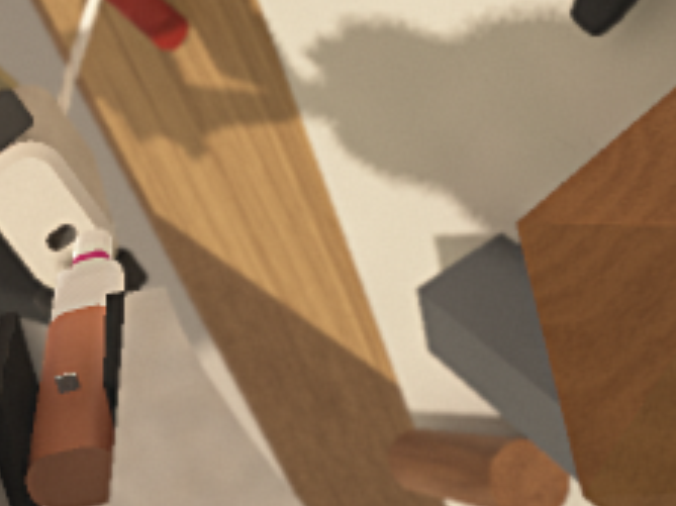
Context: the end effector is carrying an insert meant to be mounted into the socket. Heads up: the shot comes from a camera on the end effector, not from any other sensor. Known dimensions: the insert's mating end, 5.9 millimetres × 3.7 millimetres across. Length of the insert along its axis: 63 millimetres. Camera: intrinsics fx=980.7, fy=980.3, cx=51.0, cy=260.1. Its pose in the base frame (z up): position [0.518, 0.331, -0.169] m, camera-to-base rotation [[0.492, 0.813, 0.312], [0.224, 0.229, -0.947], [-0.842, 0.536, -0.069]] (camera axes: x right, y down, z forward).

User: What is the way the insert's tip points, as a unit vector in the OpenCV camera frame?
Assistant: [0.07, -0.42, 0.91]

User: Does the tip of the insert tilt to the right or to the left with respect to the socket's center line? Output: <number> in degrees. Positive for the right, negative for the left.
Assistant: 6

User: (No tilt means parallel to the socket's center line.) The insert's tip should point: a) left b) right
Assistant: a

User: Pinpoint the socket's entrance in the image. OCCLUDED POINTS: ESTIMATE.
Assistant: (61, 237)

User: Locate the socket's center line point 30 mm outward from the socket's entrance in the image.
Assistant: (68, 300)

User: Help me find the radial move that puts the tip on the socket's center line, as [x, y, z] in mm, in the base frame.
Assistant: [4.8, -1.7, 7.4]

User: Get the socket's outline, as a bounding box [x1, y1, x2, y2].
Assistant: [46, 223, 77, 251]

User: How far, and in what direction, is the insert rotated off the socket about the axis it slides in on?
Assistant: 18 degrees clockwise

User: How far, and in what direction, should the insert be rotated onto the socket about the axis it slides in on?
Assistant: 18 degrees counterclockwise

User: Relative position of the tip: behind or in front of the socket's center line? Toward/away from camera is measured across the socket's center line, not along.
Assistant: in front

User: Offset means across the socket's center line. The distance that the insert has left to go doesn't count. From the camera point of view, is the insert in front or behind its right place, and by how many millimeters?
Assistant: In front, 7.1 mm

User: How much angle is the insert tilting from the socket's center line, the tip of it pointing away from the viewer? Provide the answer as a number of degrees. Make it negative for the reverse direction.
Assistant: -4

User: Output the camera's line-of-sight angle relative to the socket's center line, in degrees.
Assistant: 19

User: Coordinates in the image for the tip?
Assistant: (93, 234)

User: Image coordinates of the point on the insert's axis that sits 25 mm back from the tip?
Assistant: (88, 307)

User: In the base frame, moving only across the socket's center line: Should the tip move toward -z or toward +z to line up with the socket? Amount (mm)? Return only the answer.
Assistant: 7.4 mm +z

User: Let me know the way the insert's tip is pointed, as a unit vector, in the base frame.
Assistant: [-0.02, -0.94, -0.34]

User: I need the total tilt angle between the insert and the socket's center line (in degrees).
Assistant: 7
